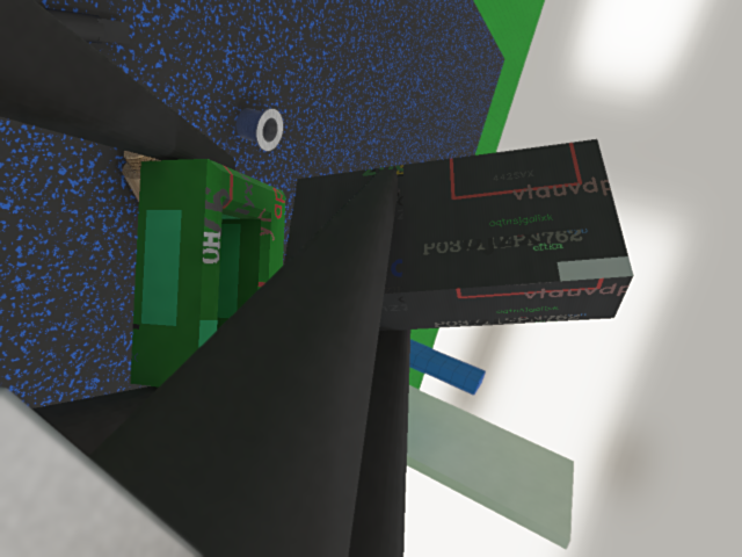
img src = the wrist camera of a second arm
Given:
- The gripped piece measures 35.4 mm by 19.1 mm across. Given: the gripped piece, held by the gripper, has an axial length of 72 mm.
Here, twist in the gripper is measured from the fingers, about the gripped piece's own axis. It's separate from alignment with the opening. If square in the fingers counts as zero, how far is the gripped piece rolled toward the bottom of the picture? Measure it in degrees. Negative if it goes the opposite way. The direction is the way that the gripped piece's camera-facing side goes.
16.8

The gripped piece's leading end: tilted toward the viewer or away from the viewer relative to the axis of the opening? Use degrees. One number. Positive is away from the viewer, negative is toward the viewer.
-2.7

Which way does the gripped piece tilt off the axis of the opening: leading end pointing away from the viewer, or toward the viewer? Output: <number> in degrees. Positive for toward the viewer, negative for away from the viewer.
2.7

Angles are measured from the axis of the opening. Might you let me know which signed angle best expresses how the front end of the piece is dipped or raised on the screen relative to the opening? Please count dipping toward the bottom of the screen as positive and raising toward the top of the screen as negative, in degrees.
+6.5°

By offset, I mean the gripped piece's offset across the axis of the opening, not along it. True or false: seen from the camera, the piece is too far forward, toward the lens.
False

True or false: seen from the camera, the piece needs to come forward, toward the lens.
True

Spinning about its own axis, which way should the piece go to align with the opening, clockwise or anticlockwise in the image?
It should go anticlockwise.

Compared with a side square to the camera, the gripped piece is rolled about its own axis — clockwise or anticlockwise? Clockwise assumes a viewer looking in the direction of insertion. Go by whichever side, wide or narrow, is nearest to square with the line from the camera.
clockwise

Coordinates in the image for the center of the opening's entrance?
x=245, y=284

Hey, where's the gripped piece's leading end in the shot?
x=302, y=256

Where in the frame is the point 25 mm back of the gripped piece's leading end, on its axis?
x=398, y=247

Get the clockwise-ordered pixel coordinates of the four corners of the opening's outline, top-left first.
x=227, y=207, x=267, y=218, x=261, y=350, x=220, y=360

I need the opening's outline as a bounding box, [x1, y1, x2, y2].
[220, 207, 267, 360]

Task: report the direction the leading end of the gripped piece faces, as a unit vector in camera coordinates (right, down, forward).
[-0.97, 0.08, 0.23]

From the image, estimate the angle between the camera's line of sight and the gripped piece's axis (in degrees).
68.9

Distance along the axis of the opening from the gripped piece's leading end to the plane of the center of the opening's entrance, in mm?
14 mm

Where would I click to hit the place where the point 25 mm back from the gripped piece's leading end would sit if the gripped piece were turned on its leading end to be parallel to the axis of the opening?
x=397, y=258

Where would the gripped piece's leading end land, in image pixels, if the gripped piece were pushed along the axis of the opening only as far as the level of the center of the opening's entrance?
x=255, y=255
